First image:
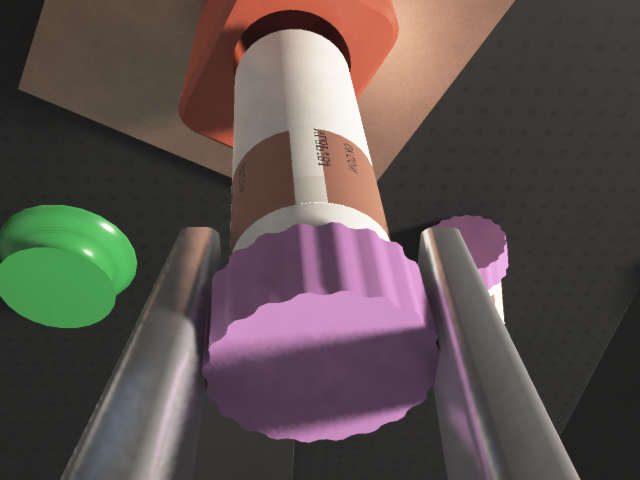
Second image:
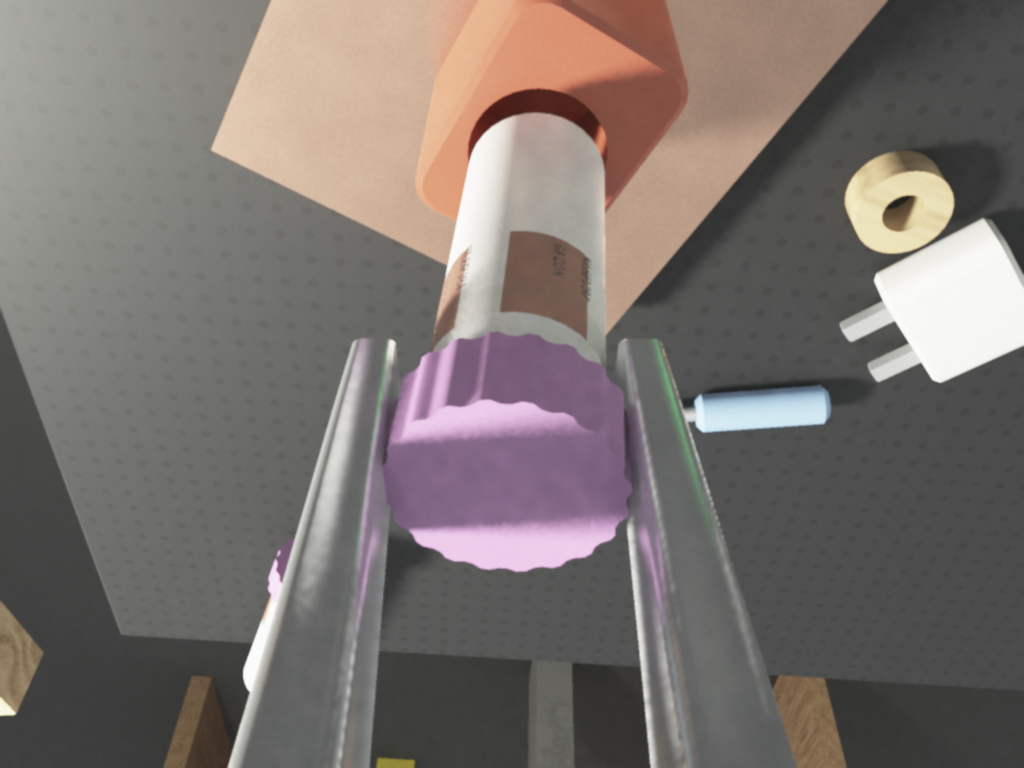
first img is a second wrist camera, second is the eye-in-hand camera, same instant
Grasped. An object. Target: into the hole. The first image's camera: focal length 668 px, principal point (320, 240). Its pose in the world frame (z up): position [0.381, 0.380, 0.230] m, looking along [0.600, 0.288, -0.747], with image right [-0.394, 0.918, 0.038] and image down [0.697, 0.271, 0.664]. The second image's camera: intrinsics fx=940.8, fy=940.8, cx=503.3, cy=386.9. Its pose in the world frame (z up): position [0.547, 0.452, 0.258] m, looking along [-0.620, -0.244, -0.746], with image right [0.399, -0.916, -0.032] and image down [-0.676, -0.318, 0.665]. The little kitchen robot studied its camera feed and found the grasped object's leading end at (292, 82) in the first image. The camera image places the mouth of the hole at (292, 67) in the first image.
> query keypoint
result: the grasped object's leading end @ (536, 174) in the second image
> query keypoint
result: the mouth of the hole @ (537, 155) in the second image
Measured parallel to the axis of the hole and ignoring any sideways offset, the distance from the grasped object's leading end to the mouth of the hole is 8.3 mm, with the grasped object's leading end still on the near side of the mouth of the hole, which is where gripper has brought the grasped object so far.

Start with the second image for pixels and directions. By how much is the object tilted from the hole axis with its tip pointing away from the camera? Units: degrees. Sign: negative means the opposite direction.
0

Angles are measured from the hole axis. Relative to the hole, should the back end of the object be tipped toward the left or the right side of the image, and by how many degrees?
Toward the right side, 3 degrees

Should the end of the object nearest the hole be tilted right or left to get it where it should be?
left
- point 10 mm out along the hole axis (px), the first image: (292, 86)
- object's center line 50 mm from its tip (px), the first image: (305, 206)
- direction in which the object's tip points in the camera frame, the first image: [-0.08, -0.66, 0.75]
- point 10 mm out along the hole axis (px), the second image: (537, 177)
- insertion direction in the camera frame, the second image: [0.03, -0.66, 0.75]
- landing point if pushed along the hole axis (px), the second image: (536, 155)
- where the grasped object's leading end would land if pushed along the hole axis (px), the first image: (292, 67)

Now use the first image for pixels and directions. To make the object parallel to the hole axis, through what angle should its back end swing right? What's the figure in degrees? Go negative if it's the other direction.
-3
